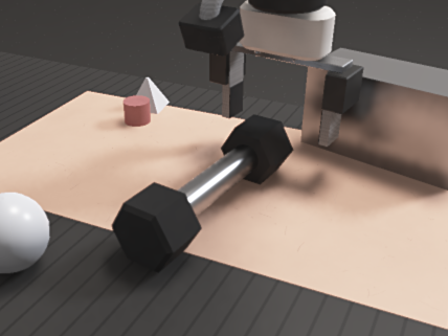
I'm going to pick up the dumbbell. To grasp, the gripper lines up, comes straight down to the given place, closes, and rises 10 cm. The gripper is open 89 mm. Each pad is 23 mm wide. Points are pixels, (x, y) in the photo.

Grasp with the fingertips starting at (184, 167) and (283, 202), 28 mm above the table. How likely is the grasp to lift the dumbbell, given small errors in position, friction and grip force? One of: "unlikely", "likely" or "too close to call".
too close to call
